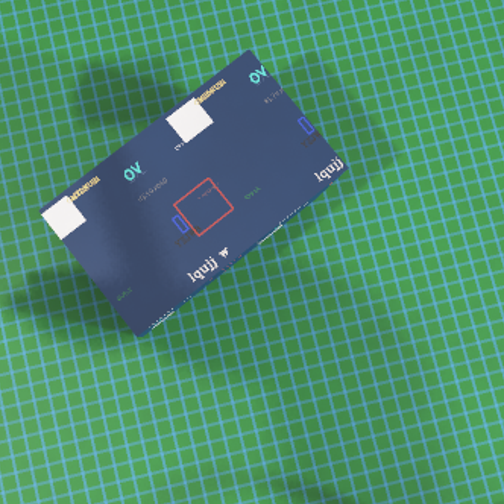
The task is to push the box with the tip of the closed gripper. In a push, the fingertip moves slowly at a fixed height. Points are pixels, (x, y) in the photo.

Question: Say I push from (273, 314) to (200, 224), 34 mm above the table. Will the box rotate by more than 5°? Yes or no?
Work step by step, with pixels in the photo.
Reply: In the photo, it goes mostly up.
The center of mass is at (191, 204). Projected to the push's height, it's at (190, 209).
The push's line passes through the center of mass.
Pushing up, through the center of mass, slides it with almost no turn.
Answer: No
